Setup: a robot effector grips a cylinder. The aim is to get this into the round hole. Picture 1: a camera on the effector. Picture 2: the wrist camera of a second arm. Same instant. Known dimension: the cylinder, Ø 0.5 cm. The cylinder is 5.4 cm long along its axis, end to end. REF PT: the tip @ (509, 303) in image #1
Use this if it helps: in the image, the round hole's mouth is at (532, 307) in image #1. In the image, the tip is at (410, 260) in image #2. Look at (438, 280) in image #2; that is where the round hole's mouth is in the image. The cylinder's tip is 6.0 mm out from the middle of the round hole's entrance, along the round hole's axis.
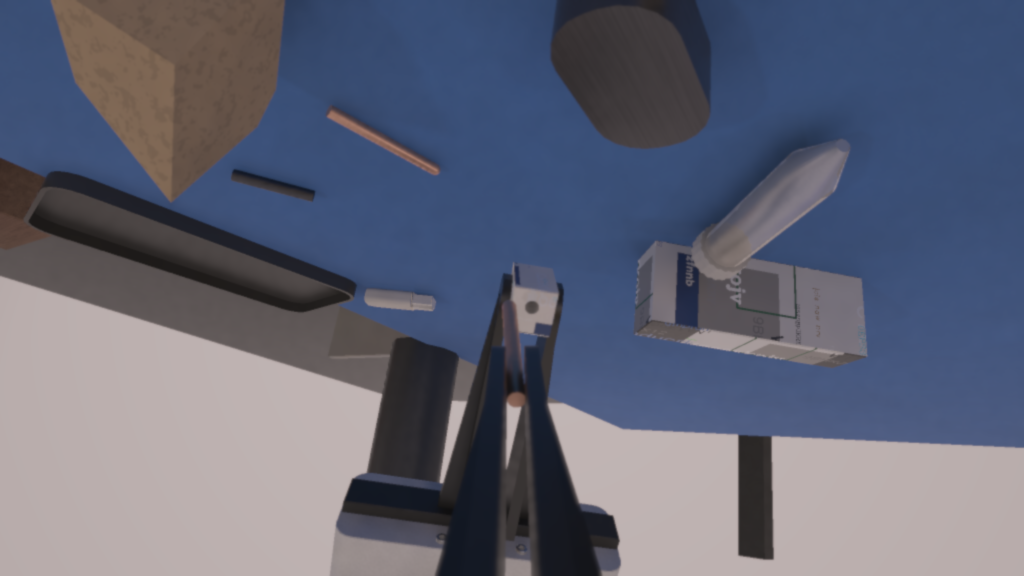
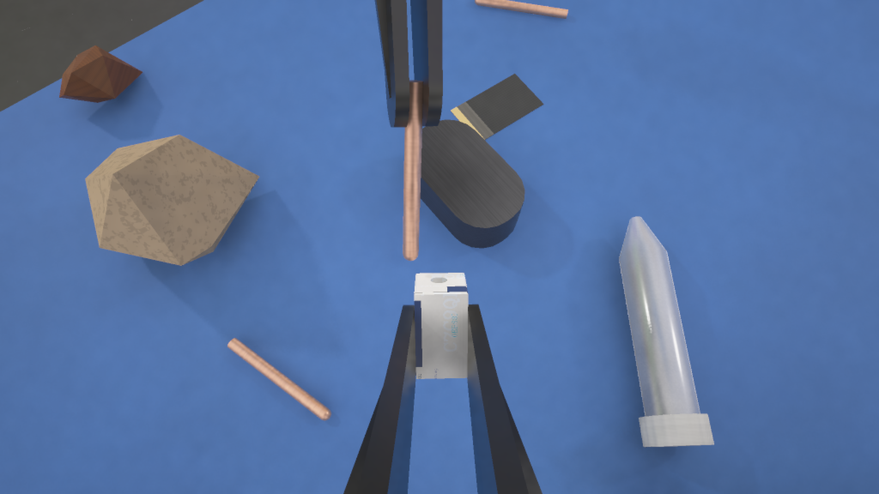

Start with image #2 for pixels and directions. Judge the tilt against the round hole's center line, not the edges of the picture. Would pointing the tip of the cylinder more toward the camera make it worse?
No
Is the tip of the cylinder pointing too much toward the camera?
No
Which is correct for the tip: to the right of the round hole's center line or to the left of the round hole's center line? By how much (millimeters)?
left, 9 mm
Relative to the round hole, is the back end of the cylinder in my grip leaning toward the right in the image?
Yes
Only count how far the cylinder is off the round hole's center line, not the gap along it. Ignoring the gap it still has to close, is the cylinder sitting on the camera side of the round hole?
No
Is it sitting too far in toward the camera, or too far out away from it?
Too far out away from it
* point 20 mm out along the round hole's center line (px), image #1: (534, 330)
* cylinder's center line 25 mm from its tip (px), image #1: (512, 342)
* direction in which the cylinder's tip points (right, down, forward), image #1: [-0.06, -0.45, 0.89]
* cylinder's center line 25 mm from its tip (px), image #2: (412, 184)
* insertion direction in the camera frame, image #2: [0.00, 0.96, 0.29]
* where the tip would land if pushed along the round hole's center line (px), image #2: (410, 277)
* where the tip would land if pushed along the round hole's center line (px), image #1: (508, 297)
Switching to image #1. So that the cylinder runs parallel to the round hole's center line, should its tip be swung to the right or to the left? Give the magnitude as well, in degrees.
right, 1°
